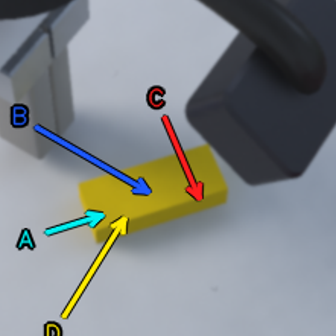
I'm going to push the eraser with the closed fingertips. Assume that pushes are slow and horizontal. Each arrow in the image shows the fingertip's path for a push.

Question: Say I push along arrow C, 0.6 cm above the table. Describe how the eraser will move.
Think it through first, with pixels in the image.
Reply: The push goes from [164, 117] to [199, 197].
In the image, it goes mostly down.
The center of mass is at [153, 193].
The push's line passes right of the center of mass.
Pushing down, right of the center of mass, turns it clockwise.
Answer: It slides, and turns clockwise by about 55° (seen from above).
